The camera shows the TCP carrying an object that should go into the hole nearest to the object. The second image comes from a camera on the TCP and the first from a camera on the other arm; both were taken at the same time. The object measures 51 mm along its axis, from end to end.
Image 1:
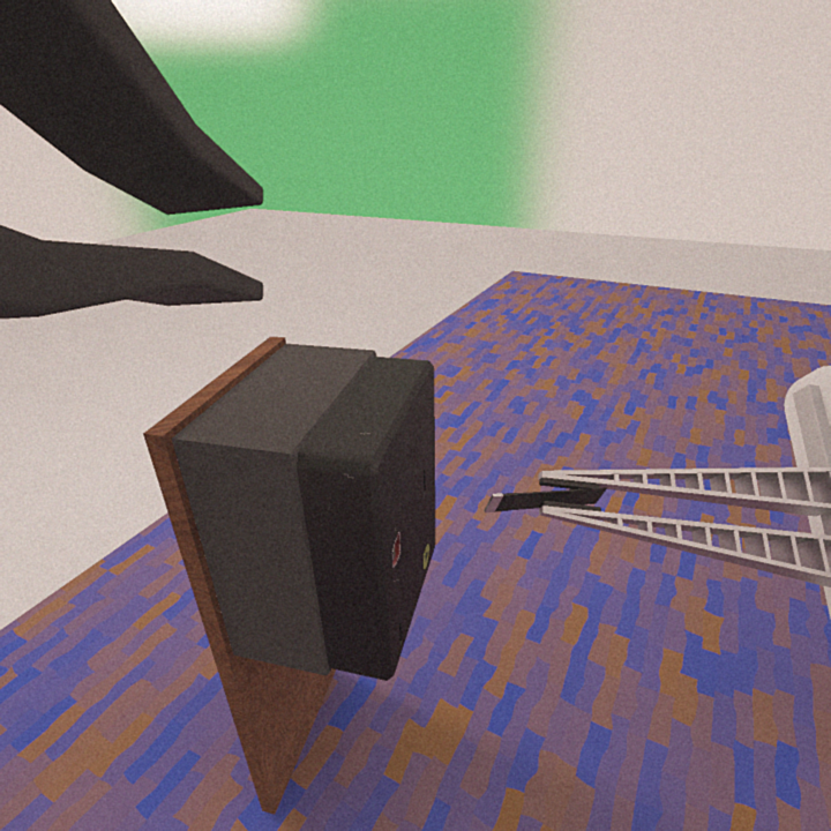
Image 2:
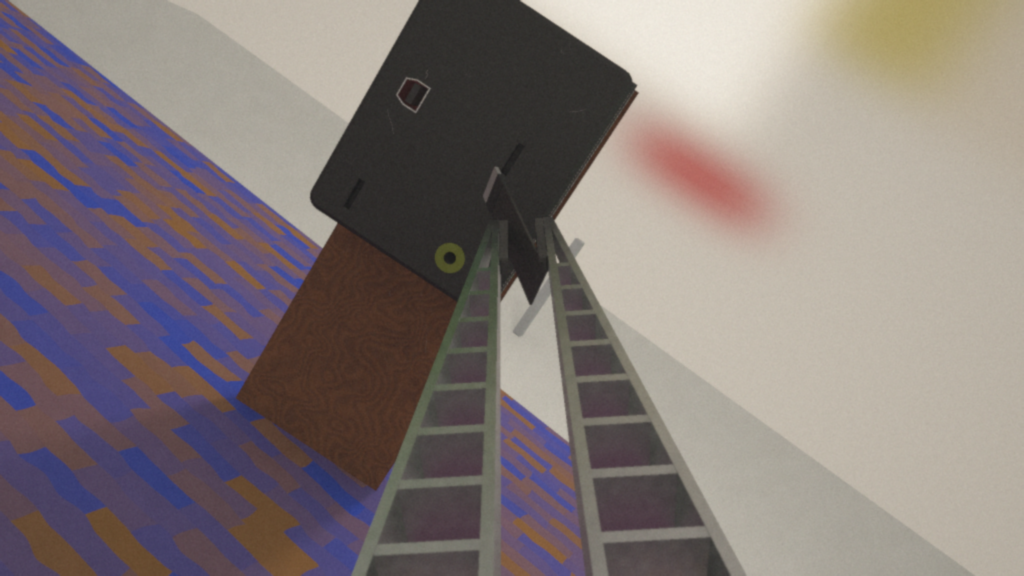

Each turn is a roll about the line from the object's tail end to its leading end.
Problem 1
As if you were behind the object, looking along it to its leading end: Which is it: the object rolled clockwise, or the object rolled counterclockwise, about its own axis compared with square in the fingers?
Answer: clockwise

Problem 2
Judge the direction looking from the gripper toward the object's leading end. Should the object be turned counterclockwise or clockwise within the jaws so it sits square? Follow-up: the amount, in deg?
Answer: counterclockwise, 25°

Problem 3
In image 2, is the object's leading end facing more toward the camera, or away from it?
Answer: away
